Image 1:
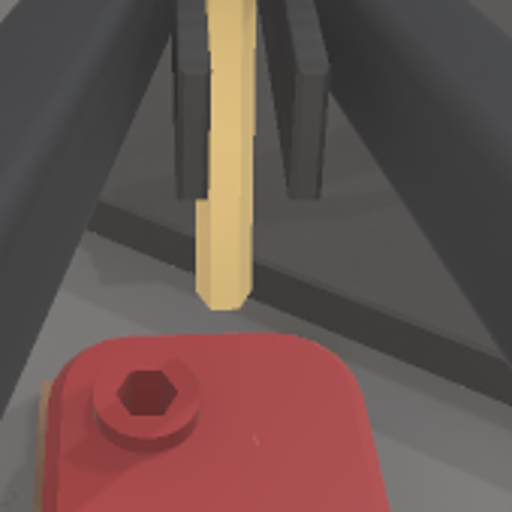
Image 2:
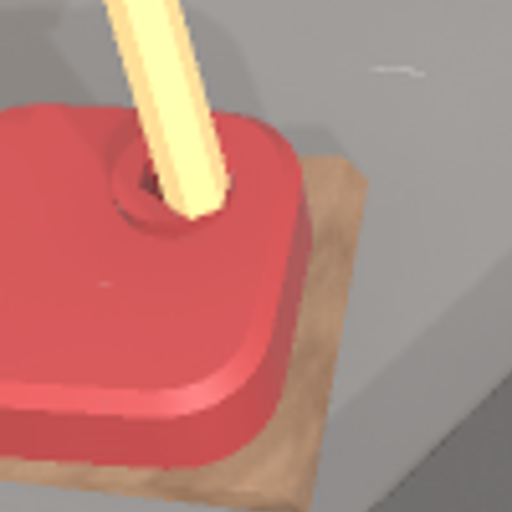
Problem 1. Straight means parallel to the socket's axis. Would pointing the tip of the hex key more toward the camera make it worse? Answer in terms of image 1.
No

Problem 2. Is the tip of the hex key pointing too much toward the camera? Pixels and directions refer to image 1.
No

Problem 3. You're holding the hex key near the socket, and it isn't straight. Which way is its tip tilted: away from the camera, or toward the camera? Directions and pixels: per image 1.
away

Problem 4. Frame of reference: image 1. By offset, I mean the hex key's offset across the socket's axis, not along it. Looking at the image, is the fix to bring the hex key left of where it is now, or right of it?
The fix is to bring it left.

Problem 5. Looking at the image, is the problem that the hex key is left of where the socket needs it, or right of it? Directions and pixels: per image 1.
It's right of it.

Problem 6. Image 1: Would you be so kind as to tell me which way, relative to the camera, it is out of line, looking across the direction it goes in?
Away from the camera

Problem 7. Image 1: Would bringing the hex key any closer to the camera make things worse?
No

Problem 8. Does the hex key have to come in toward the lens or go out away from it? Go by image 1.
in
